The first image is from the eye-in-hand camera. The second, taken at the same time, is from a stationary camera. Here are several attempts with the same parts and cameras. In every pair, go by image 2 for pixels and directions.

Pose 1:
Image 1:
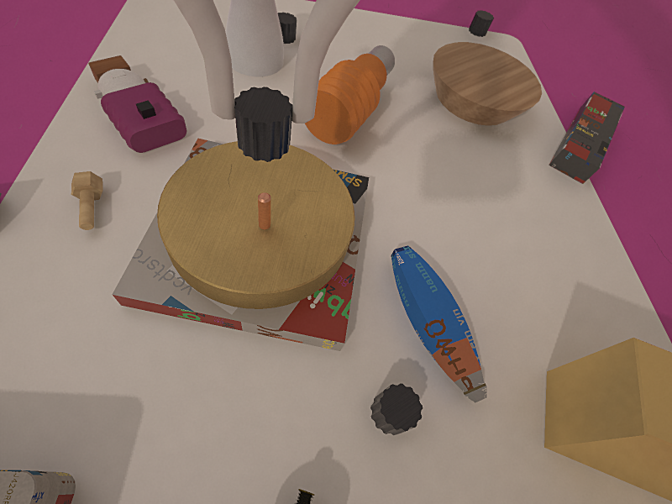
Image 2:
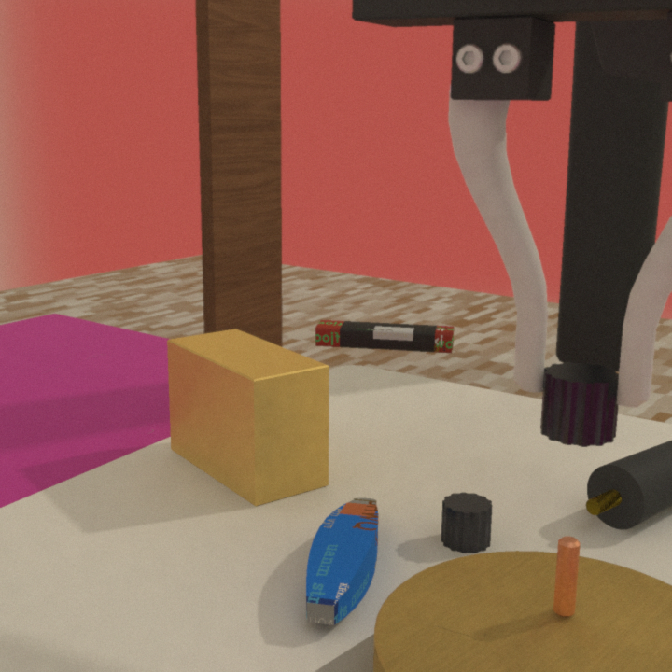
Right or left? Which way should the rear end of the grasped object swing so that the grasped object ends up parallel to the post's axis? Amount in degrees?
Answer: 0°

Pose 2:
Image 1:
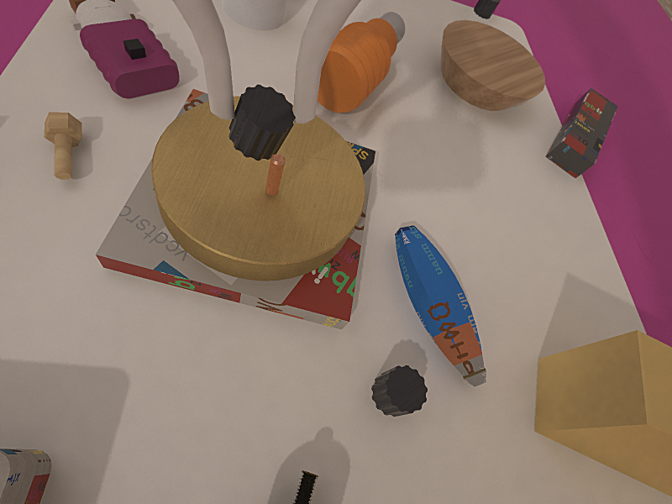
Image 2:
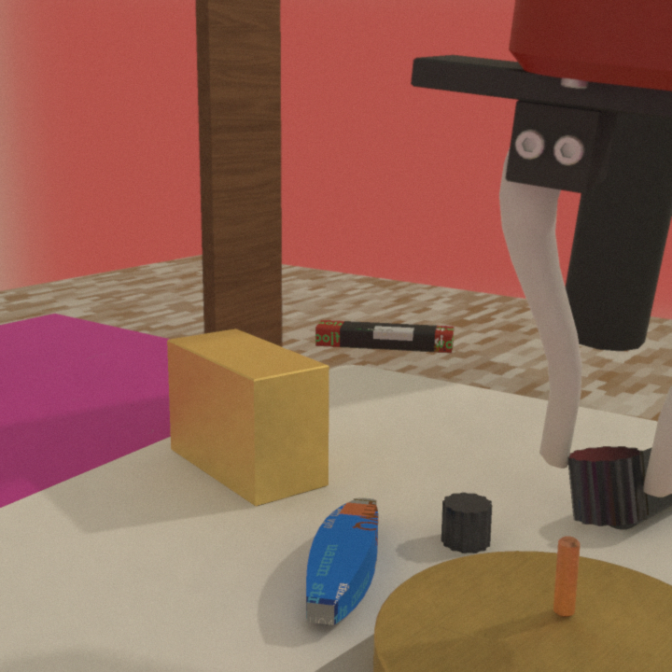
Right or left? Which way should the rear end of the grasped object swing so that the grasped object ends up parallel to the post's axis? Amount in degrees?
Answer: Right, 10°

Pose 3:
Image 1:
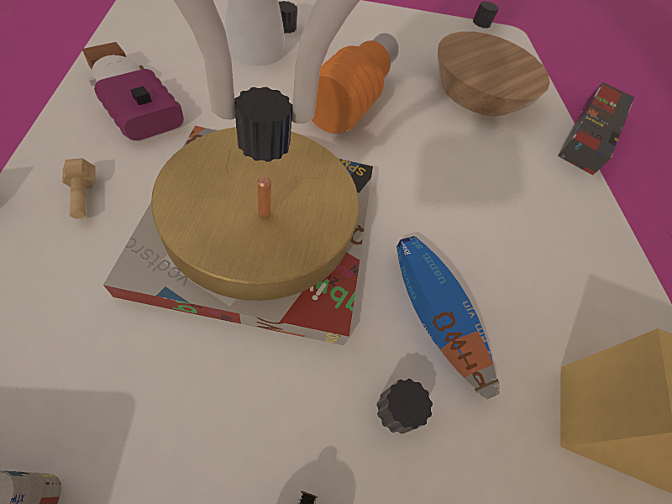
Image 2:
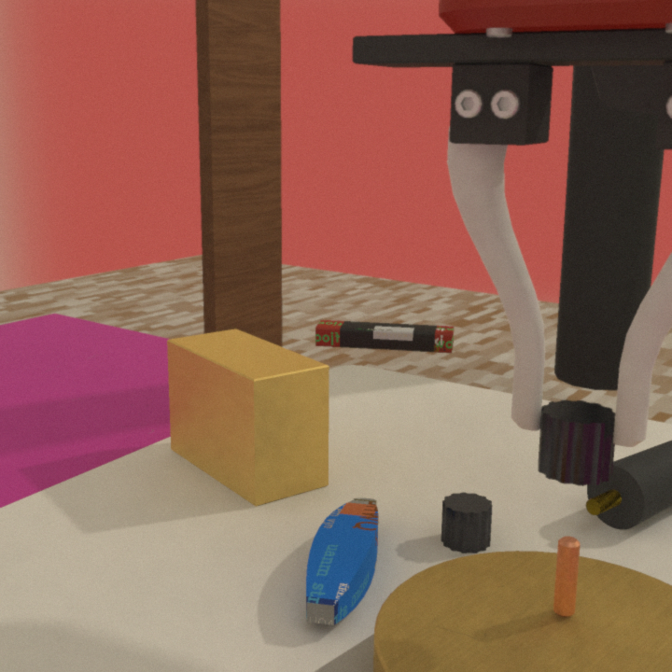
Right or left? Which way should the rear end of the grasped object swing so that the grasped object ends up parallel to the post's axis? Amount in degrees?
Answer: 0°

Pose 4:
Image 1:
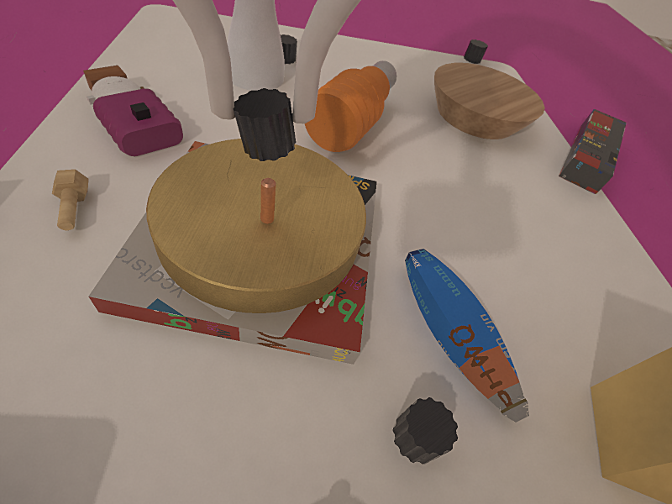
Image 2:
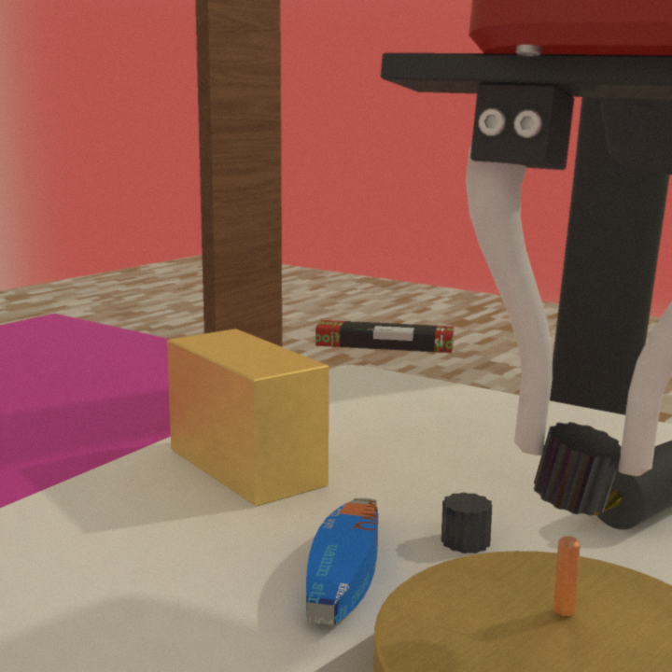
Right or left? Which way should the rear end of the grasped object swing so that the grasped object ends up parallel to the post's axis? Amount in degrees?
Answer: Left, 11°

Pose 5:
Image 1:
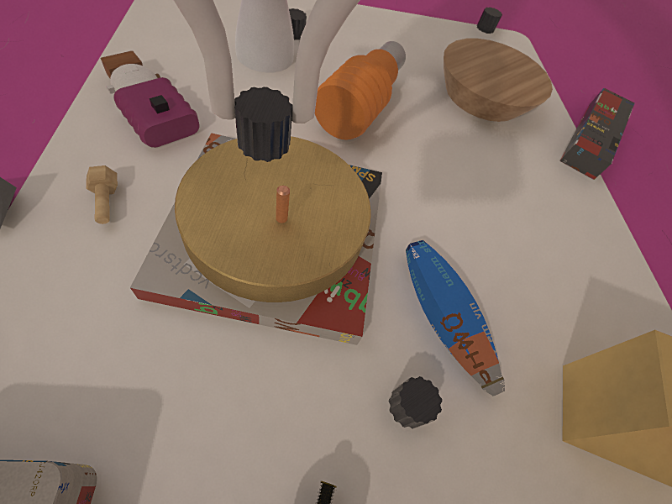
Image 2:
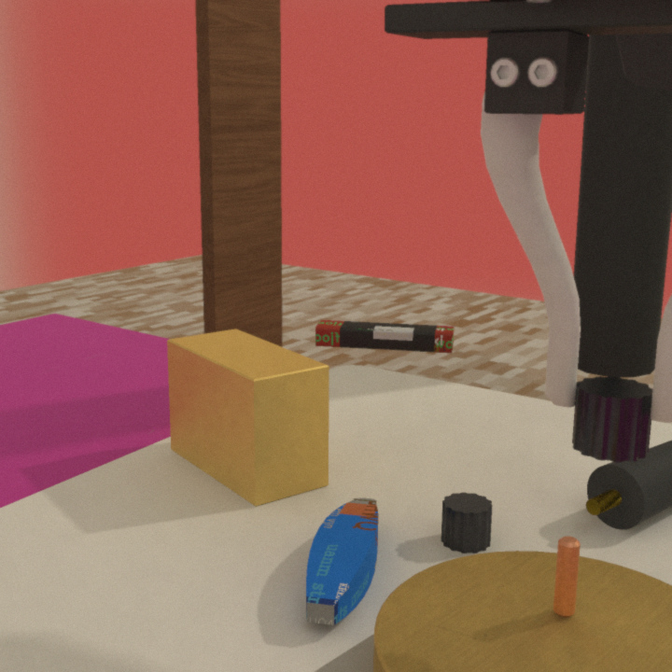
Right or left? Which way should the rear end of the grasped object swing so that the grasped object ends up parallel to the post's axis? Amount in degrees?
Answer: 0°

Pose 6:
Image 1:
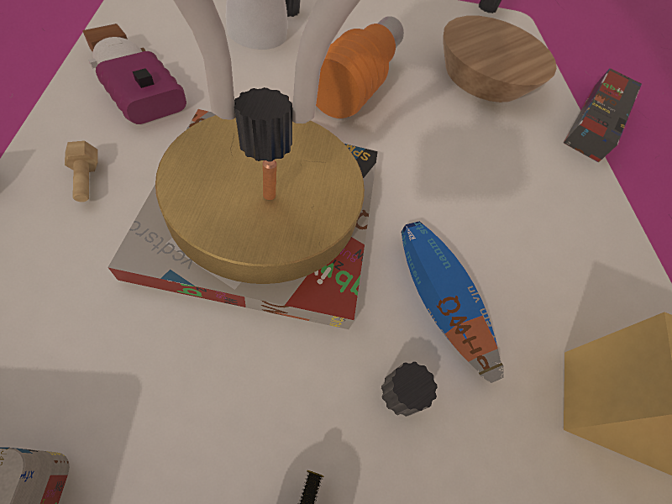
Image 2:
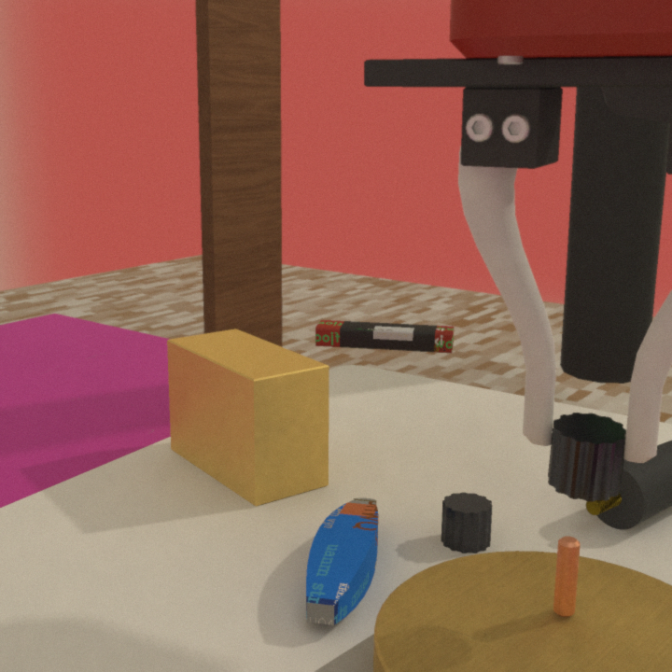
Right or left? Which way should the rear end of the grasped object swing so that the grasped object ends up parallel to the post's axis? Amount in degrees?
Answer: Left, 2°
